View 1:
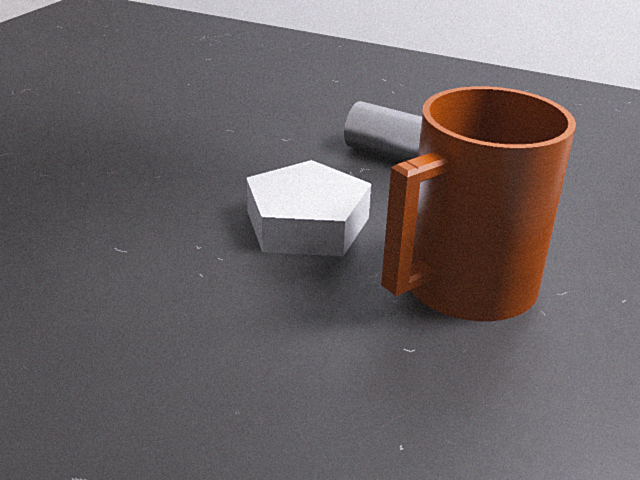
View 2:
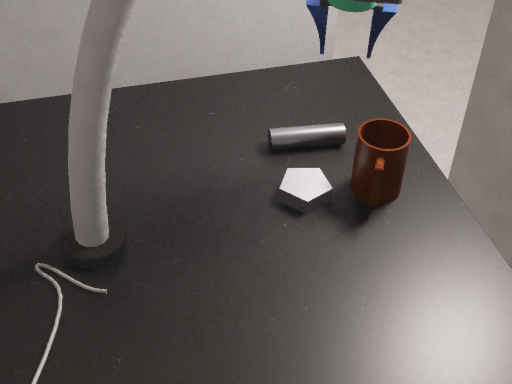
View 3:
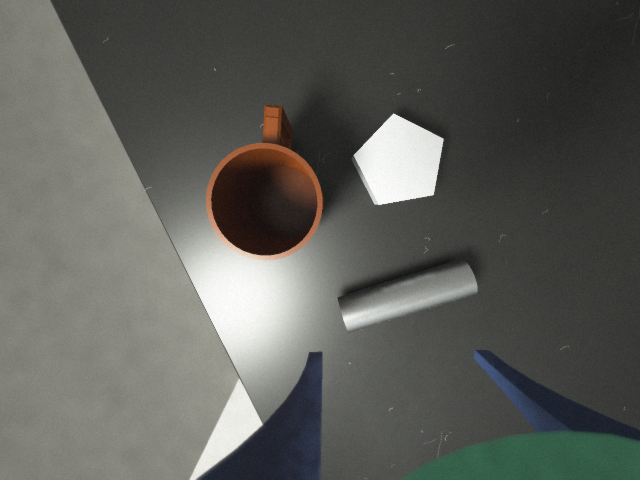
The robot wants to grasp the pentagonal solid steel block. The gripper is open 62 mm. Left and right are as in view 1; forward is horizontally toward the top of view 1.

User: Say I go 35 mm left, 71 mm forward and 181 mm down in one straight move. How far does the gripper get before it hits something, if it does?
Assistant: About 172 mm
